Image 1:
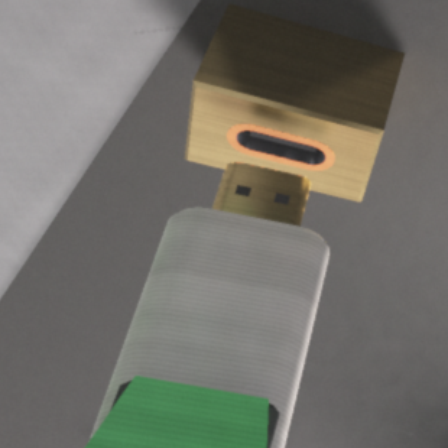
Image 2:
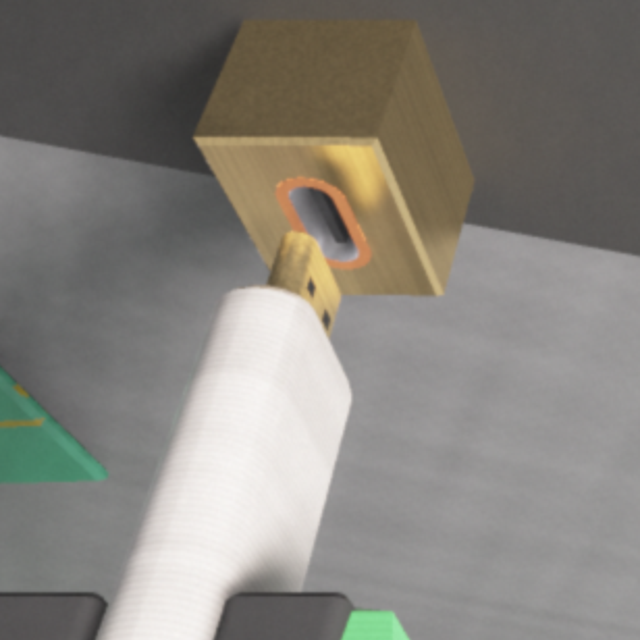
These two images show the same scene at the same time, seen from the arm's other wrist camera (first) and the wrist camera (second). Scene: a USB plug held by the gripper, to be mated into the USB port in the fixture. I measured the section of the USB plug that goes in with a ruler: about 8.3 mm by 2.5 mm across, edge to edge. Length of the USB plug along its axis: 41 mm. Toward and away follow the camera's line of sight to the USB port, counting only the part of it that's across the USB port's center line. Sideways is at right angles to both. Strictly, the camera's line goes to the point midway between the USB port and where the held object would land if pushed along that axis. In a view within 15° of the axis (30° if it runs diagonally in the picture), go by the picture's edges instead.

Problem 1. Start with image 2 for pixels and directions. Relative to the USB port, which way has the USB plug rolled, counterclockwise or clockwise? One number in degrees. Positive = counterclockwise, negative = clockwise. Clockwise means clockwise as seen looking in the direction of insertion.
-0.7

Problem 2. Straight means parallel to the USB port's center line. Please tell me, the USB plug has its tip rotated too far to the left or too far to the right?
Too far to the left.

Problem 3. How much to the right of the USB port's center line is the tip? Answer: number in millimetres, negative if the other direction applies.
0.1

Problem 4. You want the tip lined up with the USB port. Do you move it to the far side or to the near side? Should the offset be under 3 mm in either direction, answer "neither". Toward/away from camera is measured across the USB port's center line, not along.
neither

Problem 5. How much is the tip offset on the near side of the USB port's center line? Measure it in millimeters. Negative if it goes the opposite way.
-0.2

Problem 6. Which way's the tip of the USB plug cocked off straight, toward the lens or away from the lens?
Away
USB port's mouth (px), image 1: (281, 147)
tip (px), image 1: (269, 173)
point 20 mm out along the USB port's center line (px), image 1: (220, 317)
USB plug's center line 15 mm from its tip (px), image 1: (229, 308)
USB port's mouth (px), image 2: (324, 224)
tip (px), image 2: (312, 266)
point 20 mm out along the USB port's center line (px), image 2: (238, 475)
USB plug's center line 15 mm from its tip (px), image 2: (255, 451)
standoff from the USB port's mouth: 3.5 mm
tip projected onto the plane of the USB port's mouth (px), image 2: (325, 226)
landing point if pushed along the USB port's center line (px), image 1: (279, 147)

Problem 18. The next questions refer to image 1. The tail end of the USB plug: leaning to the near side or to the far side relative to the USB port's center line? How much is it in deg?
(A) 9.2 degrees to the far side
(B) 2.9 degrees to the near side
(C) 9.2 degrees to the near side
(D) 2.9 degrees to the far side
D

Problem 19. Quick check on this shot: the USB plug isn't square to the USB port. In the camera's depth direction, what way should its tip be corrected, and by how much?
Away from the camera, 2.9°

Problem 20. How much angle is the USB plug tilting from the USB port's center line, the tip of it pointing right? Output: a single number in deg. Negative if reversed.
-2.8

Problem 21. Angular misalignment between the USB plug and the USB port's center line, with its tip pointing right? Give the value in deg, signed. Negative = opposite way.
-2.8
